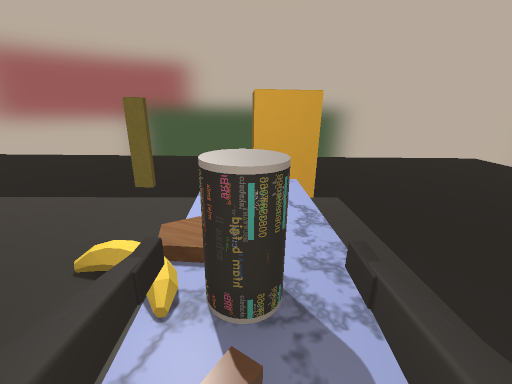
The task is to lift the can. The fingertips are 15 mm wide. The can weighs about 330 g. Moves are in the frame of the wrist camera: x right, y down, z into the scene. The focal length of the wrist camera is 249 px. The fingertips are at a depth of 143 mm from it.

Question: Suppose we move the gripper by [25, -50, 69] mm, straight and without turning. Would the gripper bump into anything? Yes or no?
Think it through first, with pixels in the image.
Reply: Path of the gripper's tip: [255, 252] to [285, 174]
Height above the table: 77 mm to 102 mm
After 48 mm, a finger hits the can at [200, 192].
Answer: Yes

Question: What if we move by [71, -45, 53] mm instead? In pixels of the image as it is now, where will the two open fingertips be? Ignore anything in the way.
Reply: [278, 177] and [411, 180]

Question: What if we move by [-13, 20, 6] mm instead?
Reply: [145, 282] and [320, 285]
